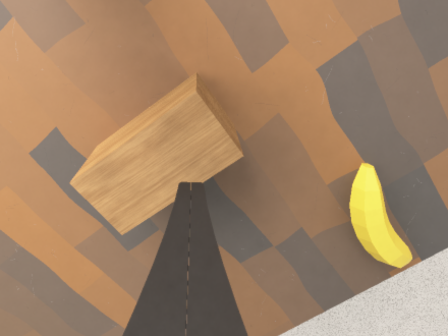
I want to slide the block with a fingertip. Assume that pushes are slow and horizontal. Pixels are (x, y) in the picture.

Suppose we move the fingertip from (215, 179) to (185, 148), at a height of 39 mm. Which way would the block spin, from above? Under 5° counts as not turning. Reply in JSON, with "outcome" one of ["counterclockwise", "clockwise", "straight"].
{"outcome": "counterclockwise"}
